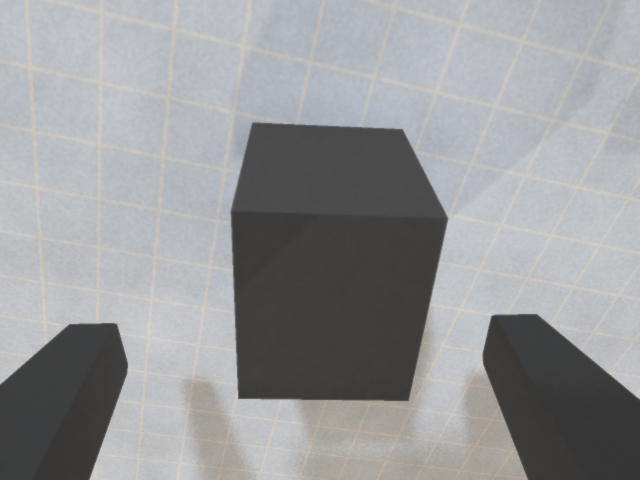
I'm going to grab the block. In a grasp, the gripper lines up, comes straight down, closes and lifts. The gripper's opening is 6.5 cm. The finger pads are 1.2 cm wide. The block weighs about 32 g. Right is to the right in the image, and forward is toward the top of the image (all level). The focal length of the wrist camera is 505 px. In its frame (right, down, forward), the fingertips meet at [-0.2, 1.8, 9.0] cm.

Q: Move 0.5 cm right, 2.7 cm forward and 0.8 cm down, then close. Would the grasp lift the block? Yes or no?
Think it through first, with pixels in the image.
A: Open fingertips: [137, 185] and [529, 180]
Their height above the table: 1.7 cm
Way in: clear.
The fingers overlap it by 1.8 cm from their tips.
Width at the pads: 2.8 cm
Once gripped, the pads press on it head-on.
Weight: about 32 g
Center of mass: [326, 254], 1.5 cm horizontally from the middle of where it's gripped
The pads can hold that.
Answer: Yes
